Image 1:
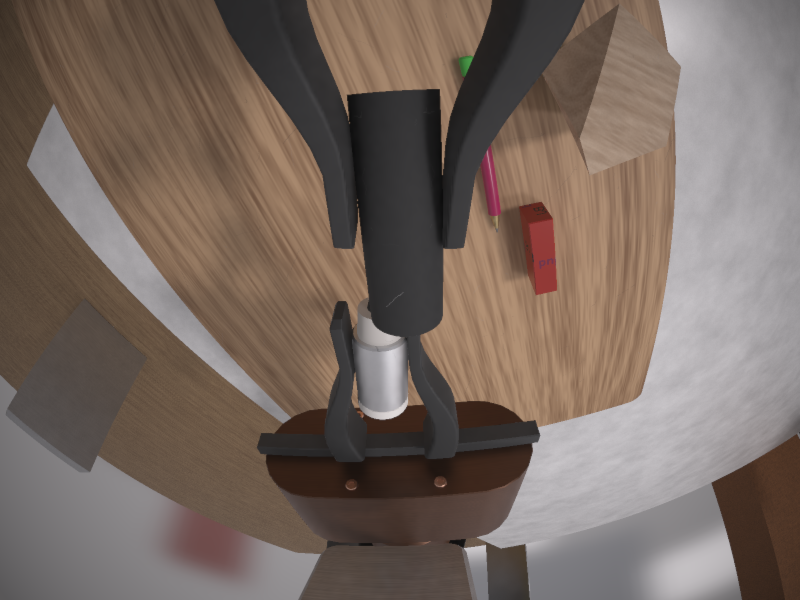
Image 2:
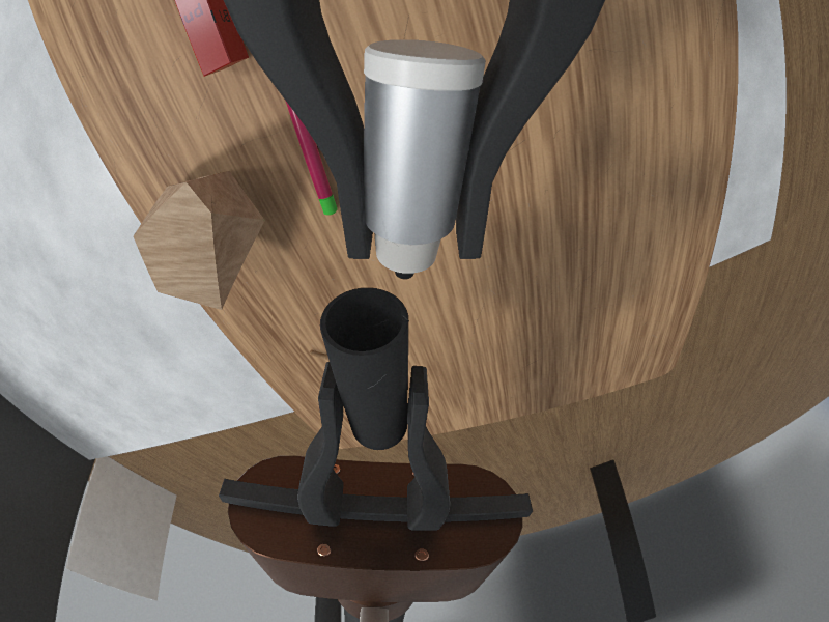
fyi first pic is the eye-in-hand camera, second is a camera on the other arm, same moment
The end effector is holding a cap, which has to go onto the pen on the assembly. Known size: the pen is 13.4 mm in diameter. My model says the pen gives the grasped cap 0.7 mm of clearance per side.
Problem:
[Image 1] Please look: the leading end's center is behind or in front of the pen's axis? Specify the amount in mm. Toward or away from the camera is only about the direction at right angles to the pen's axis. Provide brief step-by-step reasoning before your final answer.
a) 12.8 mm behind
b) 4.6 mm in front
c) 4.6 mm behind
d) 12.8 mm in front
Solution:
Image 1: leading end at [407, 315], pen at [378, 289]
Image 2: leading end at [363, 319], pen at [404, 272]
Let g be the gap along the axis, d the offset away from image 1's camera, and s the offset to the right in image 1
s ≈ 7.1 mm
In image 1 it looks -6.3 mm out along the axis: 0.85 g + 0.53 d - 0.02 s = -6.3
In image 2 it looks 9.4 mm out along the axis: 0.72 g - 0.69 d + 0.01 s = 9.4
Solving: g = 0.7 mm, d = -12.8 mm
Answer: d
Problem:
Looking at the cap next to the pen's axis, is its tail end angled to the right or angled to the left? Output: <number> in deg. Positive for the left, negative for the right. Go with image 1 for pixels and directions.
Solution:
3
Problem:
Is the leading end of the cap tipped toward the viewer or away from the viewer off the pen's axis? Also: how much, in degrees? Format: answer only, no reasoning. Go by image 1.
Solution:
0°
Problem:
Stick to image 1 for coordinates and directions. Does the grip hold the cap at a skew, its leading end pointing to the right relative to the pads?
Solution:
yes
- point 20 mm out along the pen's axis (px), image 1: [376, 219]
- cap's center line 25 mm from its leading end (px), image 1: [401, 215]
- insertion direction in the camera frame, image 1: [0.00, 0.83, 0.55]
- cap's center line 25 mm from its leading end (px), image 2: [373, 383]
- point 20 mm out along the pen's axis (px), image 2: [399, 330]
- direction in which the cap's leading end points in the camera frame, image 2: [0.02, -0.64, -0.76]
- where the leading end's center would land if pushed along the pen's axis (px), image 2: [363, 316]
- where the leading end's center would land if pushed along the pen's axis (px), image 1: [407, 317]
